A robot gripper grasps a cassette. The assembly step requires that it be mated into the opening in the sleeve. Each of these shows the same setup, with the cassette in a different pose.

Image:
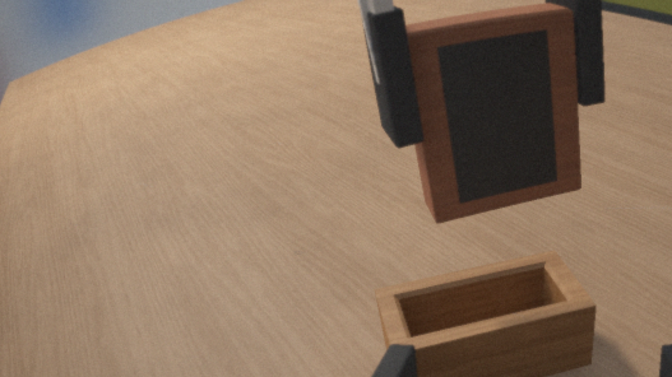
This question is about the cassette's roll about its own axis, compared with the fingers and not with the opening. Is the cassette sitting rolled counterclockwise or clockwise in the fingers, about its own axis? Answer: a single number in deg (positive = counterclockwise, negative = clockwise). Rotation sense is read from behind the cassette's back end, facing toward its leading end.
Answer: -3

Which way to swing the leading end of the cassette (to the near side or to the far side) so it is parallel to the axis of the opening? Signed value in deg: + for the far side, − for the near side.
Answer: 1

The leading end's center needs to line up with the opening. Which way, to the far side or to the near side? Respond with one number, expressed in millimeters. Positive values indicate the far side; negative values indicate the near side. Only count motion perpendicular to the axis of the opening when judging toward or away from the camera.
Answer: -12

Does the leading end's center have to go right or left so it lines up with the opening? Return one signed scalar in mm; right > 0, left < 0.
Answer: -8

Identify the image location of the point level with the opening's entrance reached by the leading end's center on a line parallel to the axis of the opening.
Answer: [505, 273]

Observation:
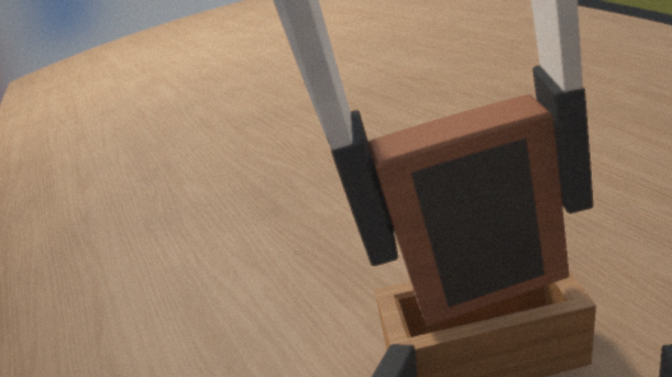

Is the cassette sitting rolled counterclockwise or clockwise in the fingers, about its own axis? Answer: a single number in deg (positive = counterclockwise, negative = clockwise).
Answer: 5

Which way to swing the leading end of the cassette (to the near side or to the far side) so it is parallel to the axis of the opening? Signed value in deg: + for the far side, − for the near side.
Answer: -5

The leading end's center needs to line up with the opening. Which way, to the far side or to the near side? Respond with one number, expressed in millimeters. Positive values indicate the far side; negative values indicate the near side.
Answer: 2

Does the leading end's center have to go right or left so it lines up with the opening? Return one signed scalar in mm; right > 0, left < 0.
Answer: -3

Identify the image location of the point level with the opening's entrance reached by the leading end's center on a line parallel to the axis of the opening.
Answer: [492, 300]

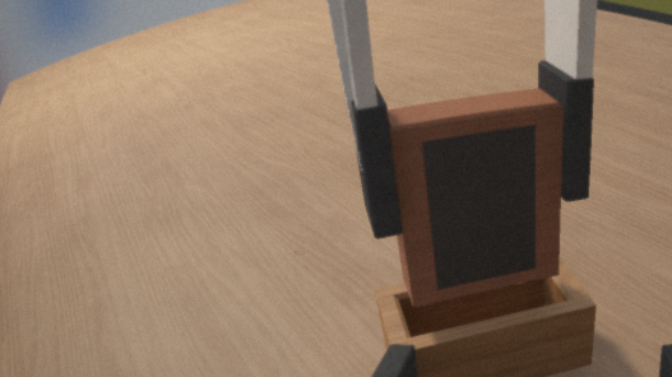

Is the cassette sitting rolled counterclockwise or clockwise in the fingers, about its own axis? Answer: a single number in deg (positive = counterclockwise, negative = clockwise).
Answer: 0

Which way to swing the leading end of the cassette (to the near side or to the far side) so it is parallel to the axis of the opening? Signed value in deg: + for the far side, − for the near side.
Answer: 0

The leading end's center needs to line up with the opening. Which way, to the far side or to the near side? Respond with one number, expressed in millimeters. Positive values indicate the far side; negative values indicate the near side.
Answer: 0

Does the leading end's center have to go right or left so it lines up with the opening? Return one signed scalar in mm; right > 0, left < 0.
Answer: 0

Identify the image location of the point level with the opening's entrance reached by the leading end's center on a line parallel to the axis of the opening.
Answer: [481, 296]
